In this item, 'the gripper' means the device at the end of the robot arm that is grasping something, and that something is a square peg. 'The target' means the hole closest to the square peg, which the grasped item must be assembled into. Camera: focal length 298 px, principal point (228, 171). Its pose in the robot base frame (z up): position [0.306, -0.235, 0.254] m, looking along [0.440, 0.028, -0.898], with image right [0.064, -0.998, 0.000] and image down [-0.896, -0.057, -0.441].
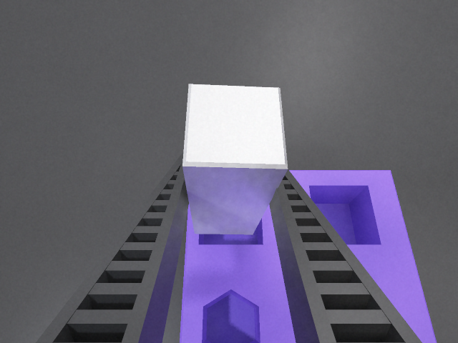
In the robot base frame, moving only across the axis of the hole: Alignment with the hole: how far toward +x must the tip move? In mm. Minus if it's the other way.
-1.8
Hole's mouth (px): (230, 213)

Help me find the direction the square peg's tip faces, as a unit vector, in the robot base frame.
[0.00, 0.06, -1.00]
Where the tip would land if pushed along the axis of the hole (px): (224, 210)
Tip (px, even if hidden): (223, 207)
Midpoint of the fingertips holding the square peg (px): (228, 164)

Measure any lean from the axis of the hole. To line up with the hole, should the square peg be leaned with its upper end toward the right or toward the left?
Its upper end should be leaned toward the left.

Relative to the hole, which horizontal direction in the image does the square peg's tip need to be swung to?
Right

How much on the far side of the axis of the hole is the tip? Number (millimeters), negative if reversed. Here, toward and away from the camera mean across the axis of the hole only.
2.1

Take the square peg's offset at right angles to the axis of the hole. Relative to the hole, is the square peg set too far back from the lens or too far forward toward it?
Too far back from the lens, 2.1 mm.
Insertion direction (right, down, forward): [0.00, 0.44, 0.90]
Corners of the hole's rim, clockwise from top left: (201, 185), (260, 185), (263, 244), (198, 244)

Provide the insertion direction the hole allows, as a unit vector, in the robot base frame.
[0.00, 0.00, -1.00]
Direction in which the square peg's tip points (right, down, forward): [-0.06, 0.44, 0.90]
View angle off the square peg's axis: 19°
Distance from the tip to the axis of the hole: 4.5 mm
